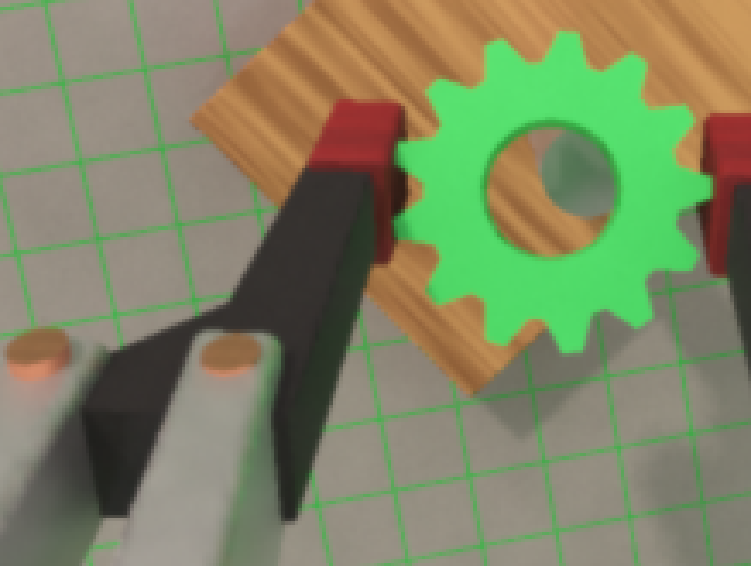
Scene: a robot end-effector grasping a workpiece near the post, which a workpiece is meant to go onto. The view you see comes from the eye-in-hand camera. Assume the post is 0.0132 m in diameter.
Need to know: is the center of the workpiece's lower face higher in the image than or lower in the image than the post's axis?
higher

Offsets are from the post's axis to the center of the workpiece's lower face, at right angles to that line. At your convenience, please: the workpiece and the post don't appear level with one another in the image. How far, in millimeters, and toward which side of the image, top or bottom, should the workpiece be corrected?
Toward the bottom, 1.4 mm

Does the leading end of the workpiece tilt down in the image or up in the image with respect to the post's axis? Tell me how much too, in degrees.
down, 15°

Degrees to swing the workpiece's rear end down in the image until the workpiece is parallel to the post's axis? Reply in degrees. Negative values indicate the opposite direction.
15
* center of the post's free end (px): [587, 171]
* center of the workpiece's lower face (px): [551, 191]
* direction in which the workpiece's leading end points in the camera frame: [-0.01, 0.14, 0.99]
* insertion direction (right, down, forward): [-0.08, -0.12, 0.99]

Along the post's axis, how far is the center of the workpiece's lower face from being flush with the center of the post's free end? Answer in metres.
Unclear when looking along the axis: probably 0.0070 to 0.0230 m. A look from the side would settle it.
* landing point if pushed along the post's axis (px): [542, 163]
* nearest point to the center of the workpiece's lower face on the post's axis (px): [601, 201]
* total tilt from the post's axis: 16°
